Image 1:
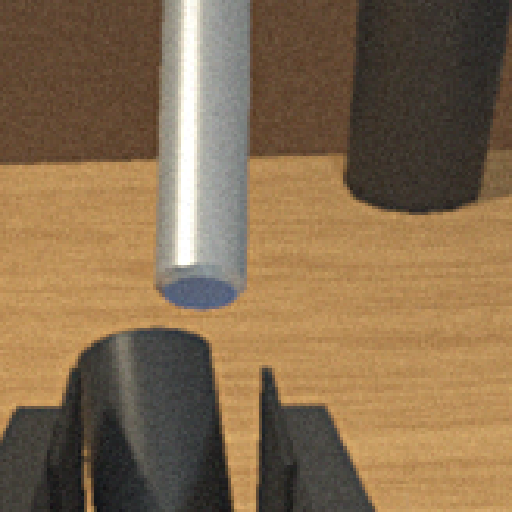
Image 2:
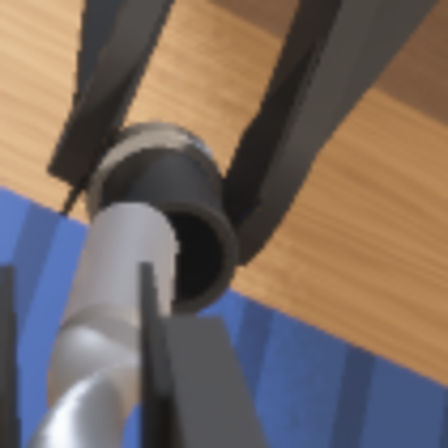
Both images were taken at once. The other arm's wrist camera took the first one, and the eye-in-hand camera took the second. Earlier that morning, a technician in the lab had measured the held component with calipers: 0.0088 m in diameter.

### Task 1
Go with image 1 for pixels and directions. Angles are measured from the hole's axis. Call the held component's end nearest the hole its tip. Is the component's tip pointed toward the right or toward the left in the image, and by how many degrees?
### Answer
Toward the left, 9°

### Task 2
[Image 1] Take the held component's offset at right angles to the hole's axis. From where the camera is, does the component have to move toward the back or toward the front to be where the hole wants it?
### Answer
back

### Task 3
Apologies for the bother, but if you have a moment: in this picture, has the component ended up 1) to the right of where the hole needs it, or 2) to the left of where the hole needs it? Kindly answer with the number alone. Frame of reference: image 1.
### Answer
1
